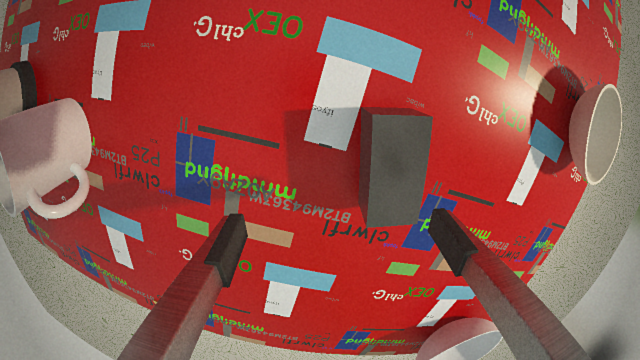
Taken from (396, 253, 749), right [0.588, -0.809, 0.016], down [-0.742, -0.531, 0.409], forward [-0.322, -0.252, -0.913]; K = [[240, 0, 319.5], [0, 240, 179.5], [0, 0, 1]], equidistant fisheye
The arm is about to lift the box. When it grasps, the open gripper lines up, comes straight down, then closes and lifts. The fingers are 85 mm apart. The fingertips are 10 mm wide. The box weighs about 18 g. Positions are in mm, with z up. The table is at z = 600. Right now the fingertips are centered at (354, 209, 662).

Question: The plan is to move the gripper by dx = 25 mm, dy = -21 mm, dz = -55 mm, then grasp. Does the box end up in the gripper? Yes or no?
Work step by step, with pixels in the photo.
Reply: Open fingertips: (315, 164) and (439, 163)
Their height above the table: 7 mm
Way in: clear.
The fingers overlap it by 25 mm from their tips.
Width at the pads: 33 mm
Once gripped, the pads press on it head-on.
Weight: about 18 g
Center of mass: (391, 165), 2 mm horizontally from the middle of where it's gripped
The pads can hold that.
Answer: Yes

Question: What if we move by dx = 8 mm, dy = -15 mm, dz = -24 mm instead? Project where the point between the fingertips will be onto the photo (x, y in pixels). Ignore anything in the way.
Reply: (367, 201)

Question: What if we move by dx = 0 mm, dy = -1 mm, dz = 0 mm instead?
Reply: (342, 225)

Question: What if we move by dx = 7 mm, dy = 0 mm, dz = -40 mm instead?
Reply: (342, 176)

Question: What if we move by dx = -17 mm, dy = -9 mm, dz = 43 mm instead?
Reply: (340, 334)

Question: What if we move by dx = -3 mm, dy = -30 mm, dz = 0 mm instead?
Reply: (383, 256)

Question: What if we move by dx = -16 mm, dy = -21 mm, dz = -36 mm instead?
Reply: (346, 224)

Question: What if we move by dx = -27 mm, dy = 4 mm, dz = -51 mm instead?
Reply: (304, 205)

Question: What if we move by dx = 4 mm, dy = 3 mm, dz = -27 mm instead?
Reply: (336, 188)
